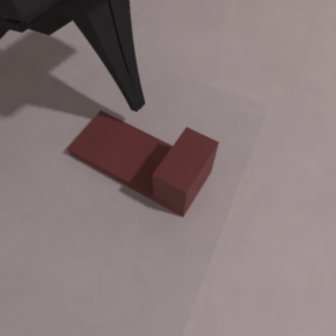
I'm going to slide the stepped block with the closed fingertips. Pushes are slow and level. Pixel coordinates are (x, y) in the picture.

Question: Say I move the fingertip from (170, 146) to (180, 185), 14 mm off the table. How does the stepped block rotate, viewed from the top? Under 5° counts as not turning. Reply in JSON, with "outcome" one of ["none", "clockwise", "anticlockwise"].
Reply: {"outcome": "clockwise"}
